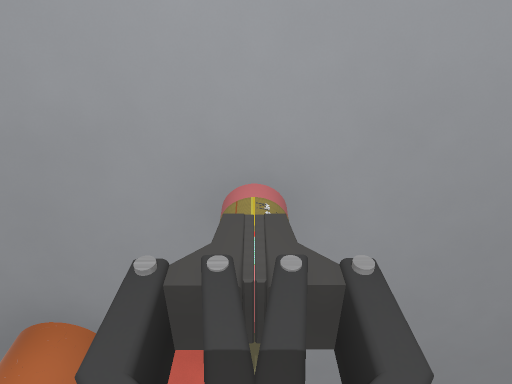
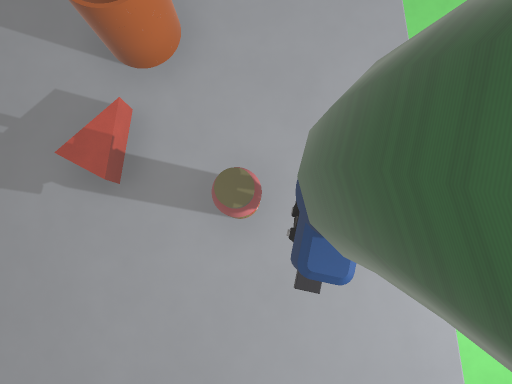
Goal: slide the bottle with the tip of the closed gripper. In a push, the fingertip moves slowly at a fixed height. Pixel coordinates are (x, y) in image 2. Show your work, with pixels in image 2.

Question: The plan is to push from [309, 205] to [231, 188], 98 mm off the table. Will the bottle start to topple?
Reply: Center of mass: [238, 195]
The push is 98 mm up, and the edge of the base is 20 mm past the center of mass.
Tipping takes table friction over about 0.2, and most tables have more.
Answer: Yes
